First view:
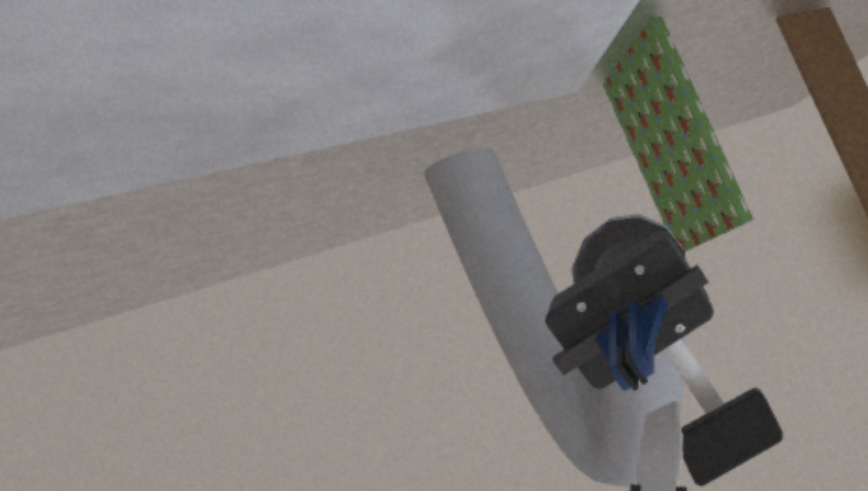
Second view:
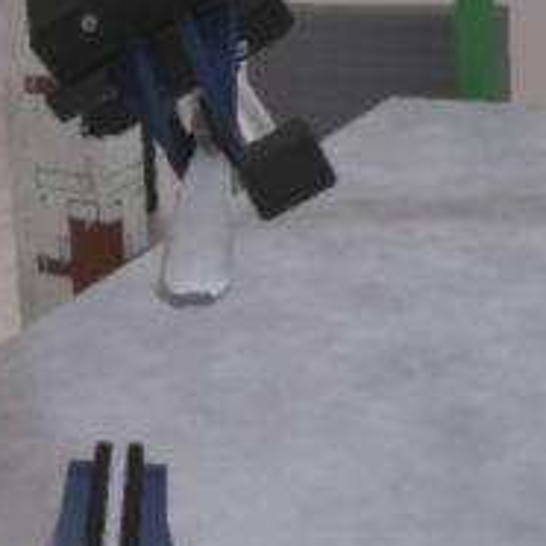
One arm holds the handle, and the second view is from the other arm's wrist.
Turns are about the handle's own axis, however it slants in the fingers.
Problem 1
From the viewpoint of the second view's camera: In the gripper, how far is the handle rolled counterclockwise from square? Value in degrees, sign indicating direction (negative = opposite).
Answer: -29

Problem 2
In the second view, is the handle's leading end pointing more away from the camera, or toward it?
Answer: toward
